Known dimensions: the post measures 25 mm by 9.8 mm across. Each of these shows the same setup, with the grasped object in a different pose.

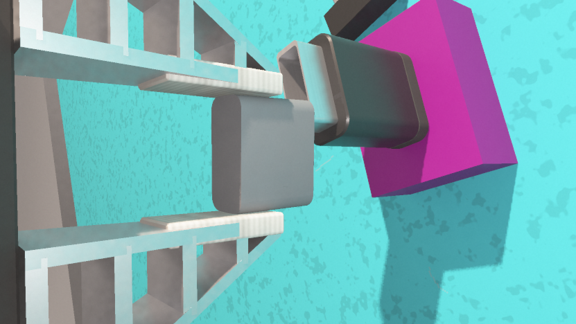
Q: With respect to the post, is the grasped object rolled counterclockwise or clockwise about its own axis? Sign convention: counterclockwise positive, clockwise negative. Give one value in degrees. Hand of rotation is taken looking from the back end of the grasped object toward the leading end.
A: -19.9
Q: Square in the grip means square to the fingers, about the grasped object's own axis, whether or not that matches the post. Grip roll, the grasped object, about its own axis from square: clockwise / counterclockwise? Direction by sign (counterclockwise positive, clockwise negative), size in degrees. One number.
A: -3.4
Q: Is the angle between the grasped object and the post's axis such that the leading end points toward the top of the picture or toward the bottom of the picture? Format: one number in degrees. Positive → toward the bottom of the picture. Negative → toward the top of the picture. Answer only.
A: -1.7
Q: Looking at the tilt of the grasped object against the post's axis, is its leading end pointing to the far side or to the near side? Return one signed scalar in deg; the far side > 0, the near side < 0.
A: -0.1
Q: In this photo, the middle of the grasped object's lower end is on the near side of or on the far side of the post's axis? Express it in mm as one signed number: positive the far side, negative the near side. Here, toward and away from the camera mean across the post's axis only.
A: -4.8
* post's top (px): (293, 86)
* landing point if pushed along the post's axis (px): (299, 153)

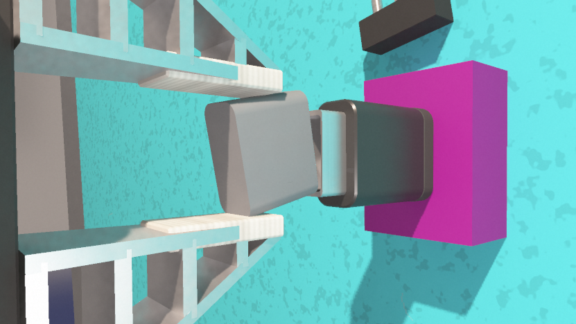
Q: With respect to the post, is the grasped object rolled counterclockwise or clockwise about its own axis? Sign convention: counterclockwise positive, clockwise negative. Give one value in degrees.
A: -3.9
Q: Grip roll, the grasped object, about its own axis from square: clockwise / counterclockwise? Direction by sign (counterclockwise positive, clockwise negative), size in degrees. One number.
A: -3.9
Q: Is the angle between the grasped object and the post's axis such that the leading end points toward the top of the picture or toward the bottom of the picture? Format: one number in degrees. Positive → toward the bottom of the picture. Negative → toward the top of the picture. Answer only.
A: -12.9
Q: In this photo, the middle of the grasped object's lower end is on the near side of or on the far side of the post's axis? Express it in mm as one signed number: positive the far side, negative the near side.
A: 0.0
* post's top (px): (310, 153)
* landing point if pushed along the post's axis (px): (310, 143)

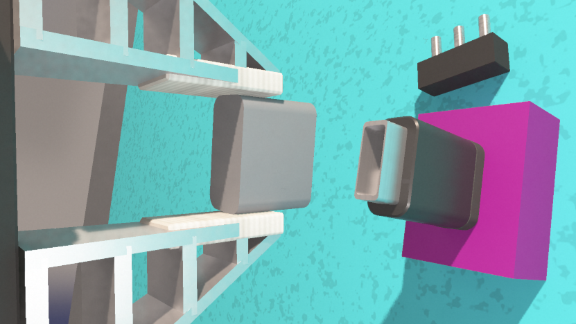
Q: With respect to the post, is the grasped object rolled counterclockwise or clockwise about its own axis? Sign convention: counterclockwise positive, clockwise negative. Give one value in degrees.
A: -6.2
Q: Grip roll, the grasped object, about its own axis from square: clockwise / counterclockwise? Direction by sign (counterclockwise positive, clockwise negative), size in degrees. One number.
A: -6.2
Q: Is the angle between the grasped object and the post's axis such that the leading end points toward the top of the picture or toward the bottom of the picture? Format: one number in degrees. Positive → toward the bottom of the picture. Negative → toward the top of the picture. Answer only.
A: -10.4
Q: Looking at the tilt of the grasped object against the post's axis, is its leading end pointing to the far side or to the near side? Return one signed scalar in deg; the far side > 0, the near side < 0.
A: +4.8
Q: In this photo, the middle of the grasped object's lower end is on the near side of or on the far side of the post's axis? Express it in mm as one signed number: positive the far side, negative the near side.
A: +4.4
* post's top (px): (370, 159)
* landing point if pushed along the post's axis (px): (356, 170)

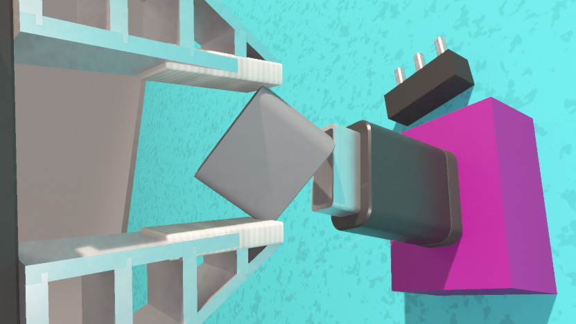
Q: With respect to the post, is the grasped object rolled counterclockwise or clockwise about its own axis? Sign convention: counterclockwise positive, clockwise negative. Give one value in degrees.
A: -41.4
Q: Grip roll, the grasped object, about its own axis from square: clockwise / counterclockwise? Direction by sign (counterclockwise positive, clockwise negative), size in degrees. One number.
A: -18.9
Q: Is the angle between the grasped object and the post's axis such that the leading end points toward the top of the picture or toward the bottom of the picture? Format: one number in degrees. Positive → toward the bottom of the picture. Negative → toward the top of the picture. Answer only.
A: +21.5
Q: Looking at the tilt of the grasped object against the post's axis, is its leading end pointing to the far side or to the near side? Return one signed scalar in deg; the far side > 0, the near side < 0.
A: -18.7
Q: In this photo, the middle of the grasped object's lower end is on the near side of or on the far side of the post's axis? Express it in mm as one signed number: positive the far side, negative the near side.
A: -2.3
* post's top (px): (322, 167)
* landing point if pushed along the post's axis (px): (322, 187)

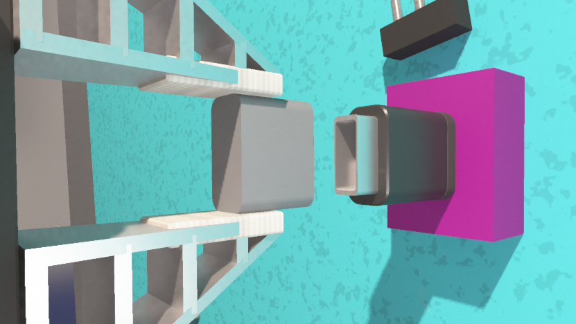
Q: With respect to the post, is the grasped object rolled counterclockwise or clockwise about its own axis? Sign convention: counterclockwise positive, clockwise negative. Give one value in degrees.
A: 0.0
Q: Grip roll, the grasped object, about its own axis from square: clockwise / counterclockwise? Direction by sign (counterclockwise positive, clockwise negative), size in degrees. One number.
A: 0.0
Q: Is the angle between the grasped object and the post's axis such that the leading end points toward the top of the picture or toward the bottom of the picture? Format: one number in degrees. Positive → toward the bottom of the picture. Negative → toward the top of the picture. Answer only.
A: 0.0
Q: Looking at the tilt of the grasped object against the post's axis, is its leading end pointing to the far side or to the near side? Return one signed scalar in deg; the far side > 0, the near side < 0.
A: 0.0
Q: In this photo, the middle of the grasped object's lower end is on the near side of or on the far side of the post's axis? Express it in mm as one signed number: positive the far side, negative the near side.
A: 0.0
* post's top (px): (345, 155)
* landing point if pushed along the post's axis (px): (345, 155)

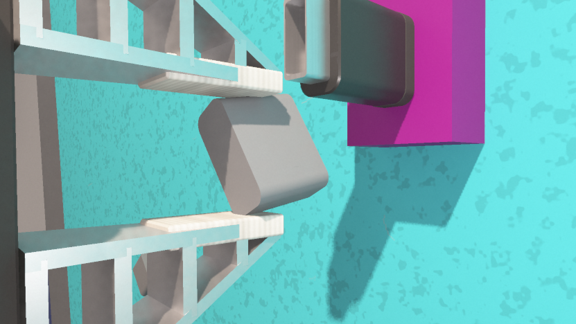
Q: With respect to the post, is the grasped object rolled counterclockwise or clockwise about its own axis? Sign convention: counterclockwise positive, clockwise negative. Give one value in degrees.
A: +26.2
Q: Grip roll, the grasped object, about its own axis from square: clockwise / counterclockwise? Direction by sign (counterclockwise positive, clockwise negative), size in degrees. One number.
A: +26.2
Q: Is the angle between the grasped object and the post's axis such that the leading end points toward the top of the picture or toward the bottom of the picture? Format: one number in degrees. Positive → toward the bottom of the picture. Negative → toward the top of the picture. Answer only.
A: -8.6
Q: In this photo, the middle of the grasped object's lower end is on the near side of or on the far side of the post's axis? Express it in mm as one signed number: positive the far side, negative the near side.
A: -11.5
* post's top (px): (294, 36)
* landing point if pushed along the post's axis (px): (305, 146)

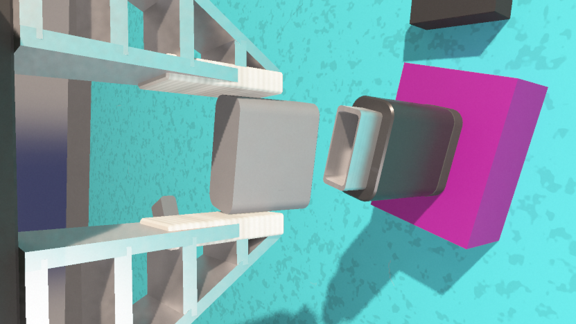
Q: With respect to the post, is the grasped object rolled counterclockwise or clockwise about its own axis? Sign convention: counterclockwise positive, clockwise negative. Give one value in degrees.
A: +5.4
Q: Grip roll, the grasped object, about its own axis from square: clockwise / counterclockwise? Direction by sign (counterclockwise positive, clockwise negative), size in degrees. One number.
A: -11.3
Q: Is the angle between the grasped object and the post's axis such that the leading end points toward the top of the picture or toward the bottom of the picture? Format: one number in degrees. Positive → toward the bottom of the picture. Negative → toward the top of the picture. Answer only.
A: -0.2
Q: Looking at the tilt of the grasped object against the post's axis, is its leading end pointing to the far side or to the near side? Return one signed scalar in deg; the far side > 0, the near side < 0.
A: -6.1
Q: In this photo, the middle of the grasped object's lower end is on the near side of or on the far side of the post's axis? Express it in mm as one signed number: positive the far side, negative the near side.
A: +0.6
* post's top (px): (341, 148)
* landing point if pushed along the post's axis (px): (339, 155)

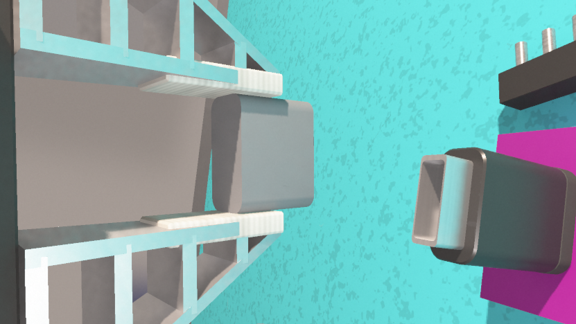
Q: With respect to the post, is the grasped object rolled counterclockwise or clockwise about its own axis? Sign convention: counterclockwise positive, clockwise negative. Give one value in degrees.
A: 0.0
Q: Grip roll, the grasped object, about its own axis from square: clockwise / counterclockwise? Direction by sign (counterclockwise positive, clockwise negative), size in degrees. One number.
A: 0.0
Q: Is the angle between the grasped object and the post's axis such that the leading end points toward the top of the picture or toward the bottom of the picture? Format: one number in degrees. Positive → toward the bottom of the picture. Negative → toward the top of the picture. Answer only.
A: -8.5
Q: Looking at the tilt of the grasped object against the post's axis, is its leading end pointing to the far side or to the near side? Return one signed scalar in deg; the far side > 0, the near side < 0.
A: +16.2
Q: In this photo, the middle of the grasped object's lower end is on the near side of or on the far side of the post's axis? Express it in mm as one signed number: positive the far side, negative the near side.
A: +19.8
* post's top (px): (428, 199)
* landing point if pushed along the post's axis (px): (388, 173)
